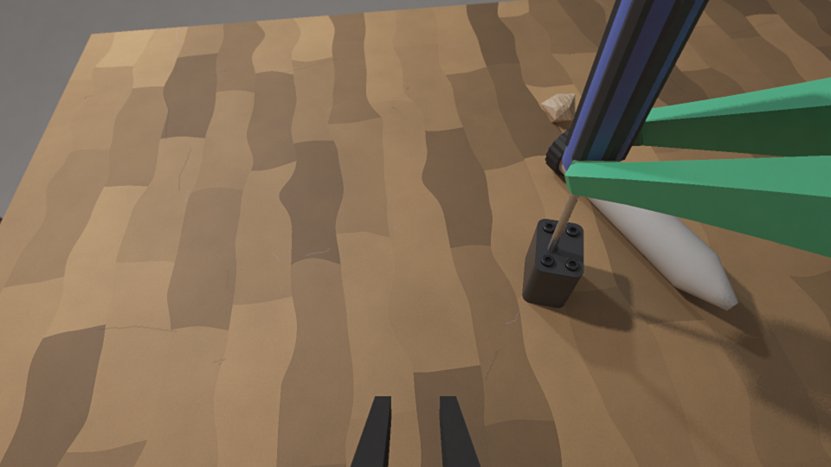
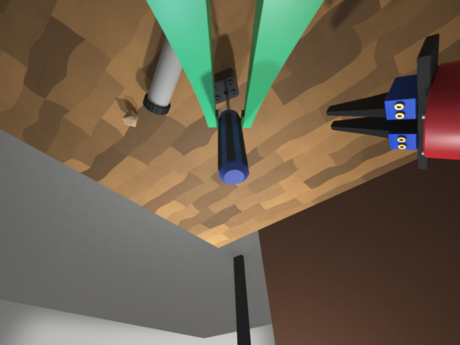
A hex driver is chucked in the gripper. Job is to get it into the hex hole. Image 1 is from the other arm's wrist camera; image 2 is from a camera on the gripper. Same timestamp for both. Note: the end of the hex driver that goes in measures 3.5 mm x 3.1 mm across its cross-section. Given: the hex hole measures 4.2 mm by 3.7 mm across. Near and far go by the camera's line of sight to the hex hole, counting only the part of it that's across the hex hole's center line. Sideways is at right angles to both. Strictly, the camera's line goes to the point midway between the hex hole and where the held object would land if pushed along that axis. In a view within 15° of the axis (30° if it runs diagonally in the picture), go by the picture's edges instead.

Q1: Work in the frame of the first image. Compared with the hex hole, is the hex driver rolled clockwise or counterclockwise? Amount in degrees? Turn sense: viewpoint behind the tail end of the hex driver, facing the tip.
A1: Hard to tell from this view: probably between 48° clockwise and 11° clockwise. I'd look again from closer, or from another side.
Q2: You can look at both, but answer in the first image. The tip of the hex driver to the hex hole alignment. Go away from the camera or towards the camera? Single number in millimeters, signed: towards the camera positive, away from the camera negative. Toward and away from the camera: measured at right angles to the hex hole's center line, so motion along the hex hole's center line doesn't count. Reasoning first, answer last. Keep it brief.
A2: The first image: tip at (551, 249), hex hole at (554, 247)
The second image: tip at (227, 93), hex hole at (225, 92)
Let g be the gap along the axis, d the offset away from the first image's camera, and s the offset to the right in the first image
s ≈ -1.1 mm
In the first image it looks -1.3 mm out along the axis: 0.6 g + 0.8 d = -1.3
In the second image it looks 1.8 mm across the axis (right is positive): -1.0 d - 0.03 s = 1.8
Solving: g = 0.2 mm, d = -1.8 mm
So: -1.8
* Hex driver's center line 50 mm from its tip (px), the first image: (583, 174)
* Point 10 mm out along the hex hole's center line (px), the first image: (560, 235)
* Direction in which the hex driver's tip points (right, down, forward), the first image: [0.01, 0.57, 0.82]
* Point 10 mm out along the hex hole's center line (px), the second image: (225, 96)
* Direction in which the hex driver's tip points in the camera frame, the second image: [-0.03, -0.67, 0.74]
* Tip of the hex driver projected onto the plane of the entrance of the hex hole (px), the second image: (227, 93)
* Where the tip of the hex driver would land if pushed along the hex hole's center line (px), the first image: (550, 249)
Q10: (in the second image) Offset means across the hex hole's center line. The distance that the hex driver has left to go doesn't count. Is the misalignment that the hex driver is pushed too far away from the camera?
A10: Yes
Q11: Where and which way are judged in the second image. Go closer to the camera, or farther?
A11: Closer.
